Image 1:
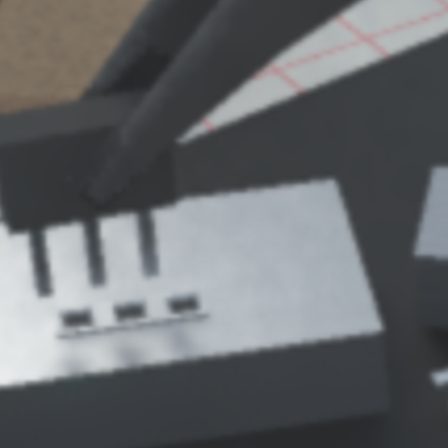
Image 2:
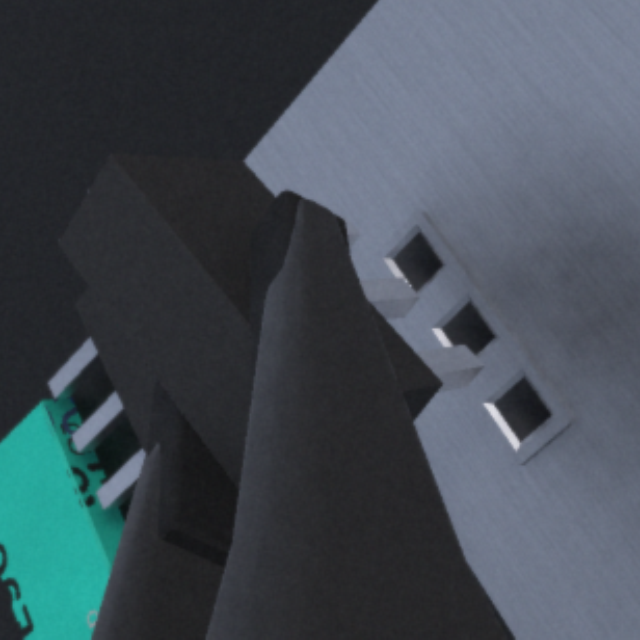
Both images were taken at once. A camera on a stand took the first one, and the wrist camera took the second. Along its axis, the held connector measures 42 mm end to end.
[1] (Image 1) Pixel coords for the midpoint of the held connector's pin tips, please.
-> (97, 282)
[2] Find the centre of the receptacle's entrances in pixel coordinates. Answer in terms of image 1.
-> (130, 311)
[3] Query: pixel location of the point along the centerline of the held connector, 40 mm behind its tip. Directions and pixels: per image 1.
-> (76, 124)
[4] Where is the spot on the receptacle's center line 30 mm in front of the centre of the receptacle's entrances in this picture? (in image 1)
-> (111, 197)
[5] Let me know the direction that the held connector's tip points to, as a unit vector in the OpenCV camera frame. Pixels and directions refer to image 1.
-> [-0.04, 0.73, 0.68]
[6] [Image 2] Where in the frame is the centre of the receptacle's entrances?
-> (464, 333)
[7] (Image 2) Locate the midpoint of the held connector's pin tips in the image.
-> (403, 297)
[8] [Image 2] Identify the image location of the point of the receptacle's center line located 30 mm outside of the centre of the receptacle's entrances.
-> (321, 345)
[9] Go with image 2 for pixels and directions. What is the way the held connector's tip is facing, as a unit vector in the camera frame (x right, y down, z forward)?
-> [0.66, 0.05, 0.75]
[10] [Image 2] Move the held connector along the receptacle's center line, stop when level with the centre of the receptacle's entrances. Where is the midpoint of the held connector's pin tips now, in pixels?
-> (440, 295)
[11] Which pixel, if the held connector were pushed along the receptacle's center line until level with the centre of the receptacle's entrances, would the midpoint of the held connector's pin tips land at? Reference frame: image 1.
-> (103, 314)
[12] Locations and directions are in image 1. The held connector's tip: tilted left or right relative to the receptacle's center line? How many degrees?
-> Left, 2°
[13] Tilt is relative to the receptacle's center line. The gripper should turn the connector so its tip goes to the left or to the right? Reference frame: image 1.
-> So the tip goes to the right.
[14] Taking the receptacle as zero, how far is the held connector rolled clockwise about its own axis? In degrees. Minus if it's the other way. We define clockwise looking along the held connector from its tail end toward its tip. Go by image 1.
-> -8
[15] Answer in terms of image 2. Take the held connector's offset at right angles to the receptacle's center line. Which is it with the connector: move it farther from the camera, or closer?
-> Move it closer to the camera, 3.3 mm.
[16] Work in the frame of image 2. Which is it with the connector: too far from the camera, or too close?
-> Too far from the camera, 3.3 mm.
